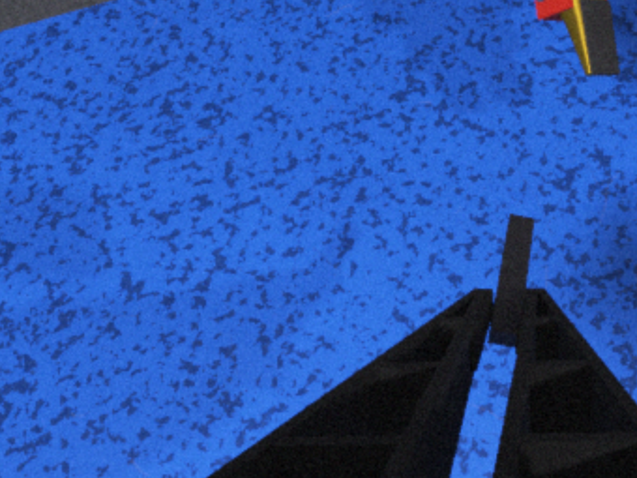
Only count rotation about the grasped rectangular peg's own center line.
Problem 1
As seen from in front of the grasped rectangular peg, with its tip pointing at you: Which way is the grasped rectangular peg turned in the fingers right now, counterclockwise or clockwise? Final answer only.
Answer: Counterclockwise
